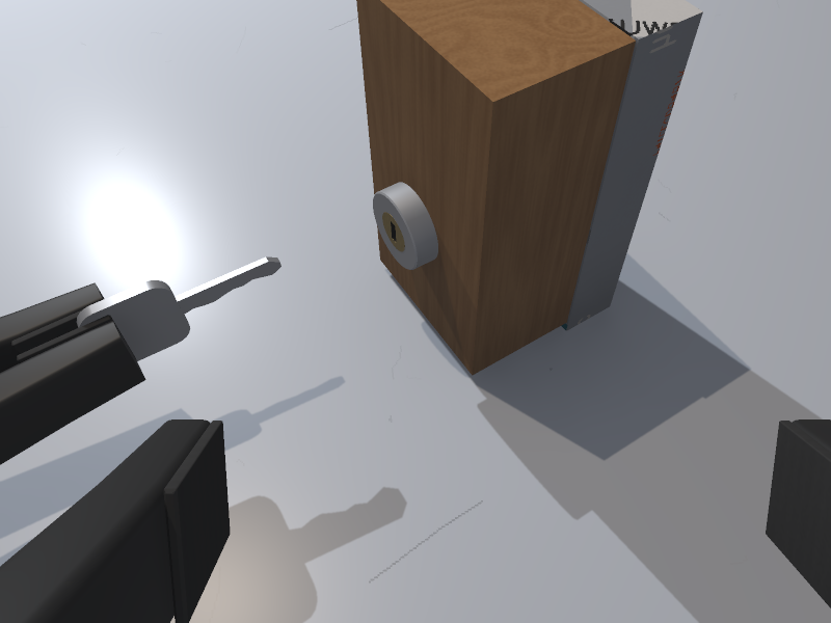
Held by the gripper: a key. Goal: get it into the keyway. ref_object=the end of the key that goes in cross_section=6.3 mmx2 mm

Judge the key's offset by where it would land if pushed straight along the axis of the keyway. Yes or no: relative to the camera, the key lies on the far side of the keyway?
Yes
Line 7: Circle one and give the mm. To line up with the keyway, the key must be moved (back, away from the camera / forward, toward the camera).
Forward, toward the camera, 5.3 mm
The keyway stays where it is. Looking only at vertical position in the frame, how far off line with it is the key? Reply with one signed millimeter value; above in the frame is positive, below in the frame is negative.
+5.8 mm
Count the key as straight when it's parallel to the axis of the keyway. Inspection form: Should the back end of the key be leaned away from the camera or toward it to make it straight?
The back end should be leaned 3.9° toward the camera.
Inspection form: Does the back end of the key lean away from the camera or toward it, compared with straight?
The back end leans 3.9° away from the camera.
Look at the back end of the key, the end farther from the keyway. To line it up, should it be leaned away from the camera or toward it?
Toward it
